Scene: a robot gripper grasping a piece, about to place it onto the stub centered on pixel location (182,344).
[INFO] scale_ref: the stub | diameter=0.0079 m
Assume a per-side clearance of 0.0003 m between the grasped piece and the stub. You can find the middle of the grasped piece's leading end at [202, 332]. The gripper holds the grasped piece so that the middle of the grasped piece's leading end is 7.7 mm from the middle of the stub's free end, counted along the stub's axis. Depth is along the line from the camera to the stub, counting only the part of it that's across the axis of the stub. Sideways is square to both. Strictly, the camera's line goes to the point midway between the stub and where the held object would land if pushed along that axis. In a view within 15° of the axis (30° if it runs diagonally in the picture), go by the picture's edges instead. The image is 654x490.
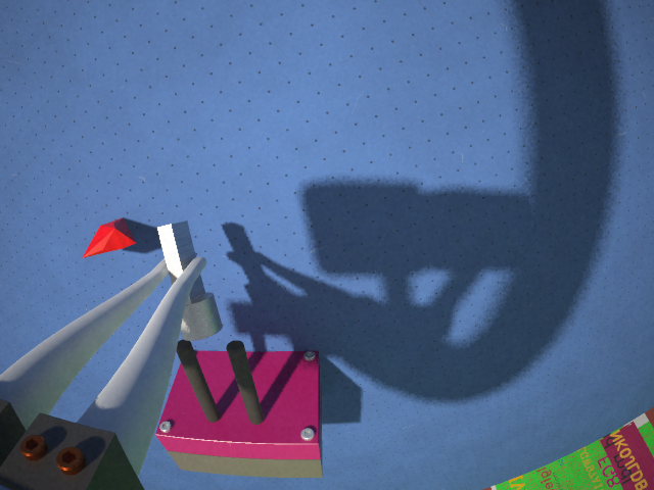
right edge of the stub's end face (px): [189, 341]
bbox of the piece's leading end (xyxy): [182, 324, 222, 341]
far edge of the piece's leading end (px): [199, 327]
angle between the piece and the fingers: 101.4°
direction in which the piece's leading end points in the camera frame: [0.21, 0.97, 0.14]
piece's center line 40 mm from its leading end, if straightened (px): [177, 249]
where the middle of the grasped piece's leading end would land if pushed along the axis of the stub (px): [206, 345]

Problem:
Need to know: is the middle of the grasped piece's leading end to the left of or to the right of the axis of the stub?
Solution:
right

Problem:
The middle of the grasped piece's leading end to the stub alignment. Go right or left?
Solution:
left

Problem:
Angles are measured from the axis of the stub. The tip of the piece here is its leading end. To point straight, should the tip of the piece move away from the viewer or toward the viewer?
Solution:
away

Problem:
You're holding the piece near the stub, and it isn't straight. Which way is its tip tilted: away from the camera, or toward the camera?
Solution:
toward

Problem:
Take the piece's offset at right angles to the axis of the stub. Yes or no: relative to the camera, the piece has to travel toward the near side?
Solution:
No

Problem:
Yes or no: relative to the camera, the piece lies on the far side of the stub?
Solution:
No
